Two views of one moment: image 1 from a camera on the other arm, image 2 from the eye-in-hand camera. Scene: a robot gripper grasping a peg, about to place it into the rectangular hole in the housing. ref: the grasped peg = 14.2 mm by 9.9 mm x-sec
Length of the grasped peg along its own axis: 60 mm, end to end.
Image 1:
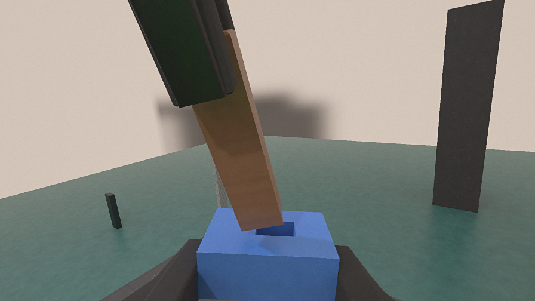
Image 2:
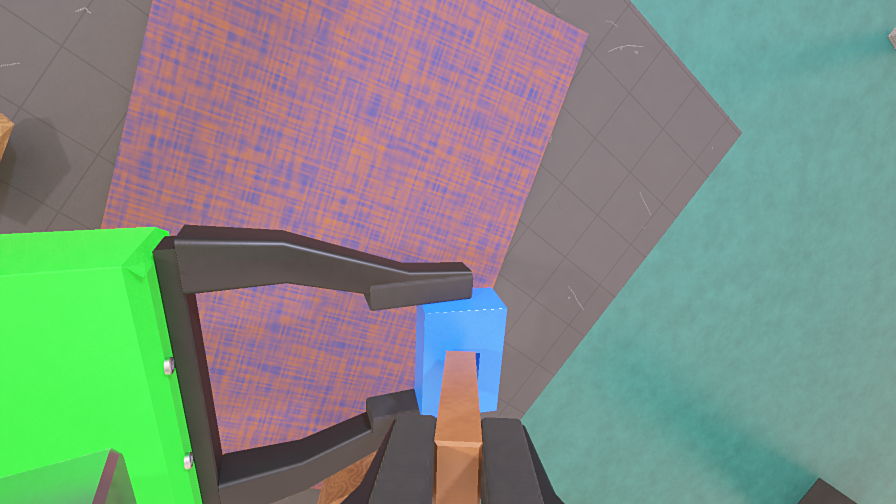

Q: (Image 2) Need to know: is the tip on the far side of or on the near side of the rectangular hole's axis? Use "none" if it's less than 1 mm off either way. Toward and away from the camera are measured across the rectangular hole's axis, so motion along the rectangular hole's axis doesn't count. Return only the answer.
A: near side
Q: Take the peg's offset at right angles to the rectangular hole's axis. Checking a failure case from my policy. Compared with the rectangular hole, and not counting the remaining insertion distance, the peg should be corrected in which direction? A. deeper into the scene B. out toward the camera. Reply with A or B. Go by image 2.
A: A
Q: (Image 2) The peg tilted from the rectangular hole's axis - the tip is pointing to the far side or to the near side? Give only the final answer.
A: far side
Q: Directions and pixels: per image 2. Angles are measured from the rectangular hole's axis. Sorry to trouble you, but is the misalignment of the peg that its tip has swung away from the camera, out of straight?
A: Yes
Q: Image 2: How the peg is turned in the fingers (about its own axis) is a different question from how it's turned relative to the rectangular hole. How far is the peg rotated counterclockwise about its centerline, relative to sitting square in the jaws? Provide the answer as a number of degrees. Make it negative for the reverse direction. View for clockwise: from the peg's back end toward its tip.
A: 0
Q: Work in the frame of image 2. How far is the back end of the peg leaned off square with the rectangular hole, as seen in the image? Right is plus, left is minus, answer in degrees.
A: -8°
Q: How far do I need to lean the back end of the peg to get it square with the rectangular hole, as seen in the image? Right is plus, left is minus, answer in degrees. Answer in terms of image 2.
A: 8°
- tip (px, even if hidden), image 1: (263, 218)
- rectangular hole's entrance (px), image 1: (275, 228)
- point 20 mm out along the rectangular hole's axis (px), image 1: (277, 177)
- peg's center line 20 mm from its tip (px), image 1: (247, 172)
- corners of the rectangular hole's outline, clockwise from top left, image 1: (256, 220), (294, 221), (296, 236), (255, 235)
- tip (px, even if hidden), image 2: (460, 370)
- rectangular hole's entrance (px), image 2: (465, 370)
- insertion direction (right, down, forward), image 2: [-0.22, -0.34, 0.92]
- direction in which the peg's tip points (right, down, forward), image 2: [0.04, -0.09, 1.00]
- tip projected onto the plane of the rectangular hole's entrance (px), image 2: (456, 361)
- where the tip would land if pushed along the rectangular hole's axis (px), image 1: (262, 233)
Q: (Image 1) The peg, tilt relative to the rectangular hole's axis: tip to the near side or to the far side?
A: far side
